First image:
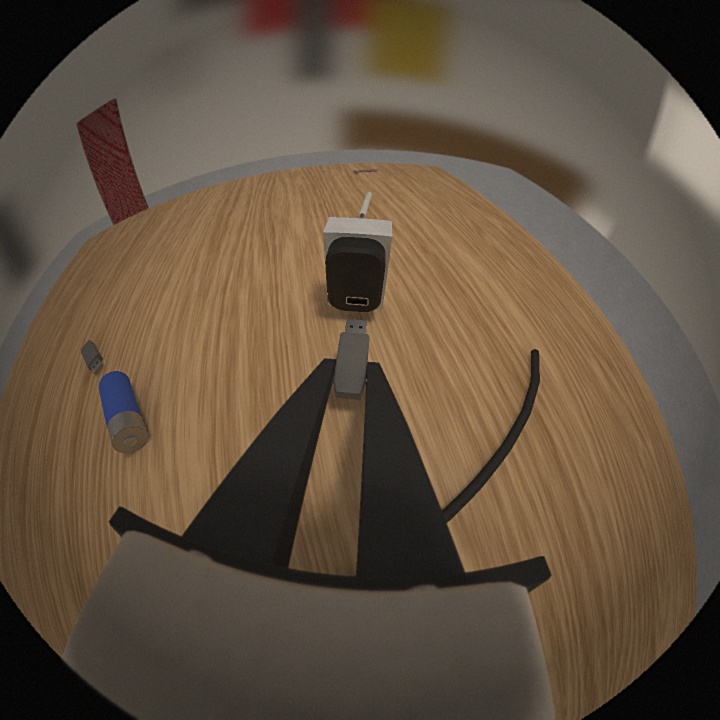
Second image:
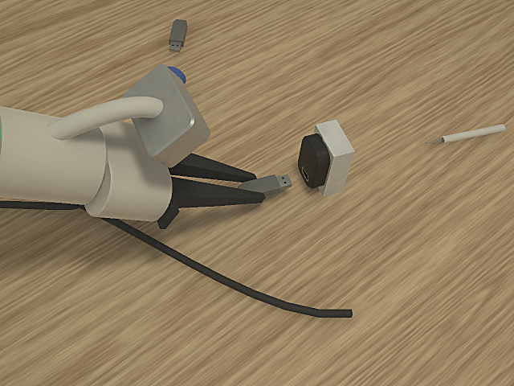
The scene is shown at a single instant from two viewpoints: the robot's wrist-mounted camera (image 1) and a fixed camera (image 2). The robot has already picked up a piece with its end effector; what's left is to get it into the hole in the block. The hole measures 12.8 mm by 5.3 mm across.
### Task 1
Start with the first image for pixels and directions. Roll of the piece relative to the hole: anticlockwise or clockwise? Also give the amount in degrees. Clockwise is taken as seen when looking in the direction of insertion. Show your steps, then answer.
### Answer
Across its tip, its midline runs from [346, 321] to [367, 322]
Matched to the hole, that would run from [346, 321] to [367, 322]
So it's rolled about 0°
Answer: 0°

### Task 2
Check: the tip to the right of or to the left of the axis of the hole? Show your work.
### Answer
Tip at [356, 322], hole at [357, 301]
Gap along the axis ≈ 15.9 mm
Pushed straight in, it lands at [358, 303]
Its miss has a component of 2.0 px to the right
Scale that way ≈ 1.6 px/mm
Offset = 2.0 / 1.6 = 1.2 mm
Answer: right

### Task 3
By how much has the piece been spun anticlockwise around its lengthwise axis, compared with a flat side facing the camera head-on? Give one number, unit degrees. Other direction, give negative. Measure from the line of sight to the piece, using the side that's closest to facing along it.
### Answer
3
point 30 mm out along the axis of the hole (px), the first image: [352, 338]
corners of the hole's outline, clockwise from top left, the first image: [347, 297], [367, 298], [367, 304], [347, 303]
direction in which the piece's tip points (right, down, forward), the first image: [0.08, -0.83, 0.55]
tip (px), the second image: [289, 180]
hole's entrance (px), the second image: [305, 173]
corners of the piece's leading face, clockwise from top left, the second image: [287, 173], [292, 183], [291, 186], [286, 176]
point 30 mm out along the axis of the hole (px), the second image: [275, 181]
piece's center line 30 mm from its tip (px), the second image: [259, 188]
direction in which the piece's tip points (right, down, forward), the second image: [0.94, -0.24, 0.25]
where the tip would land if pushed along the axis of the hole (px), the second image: [305, 176]
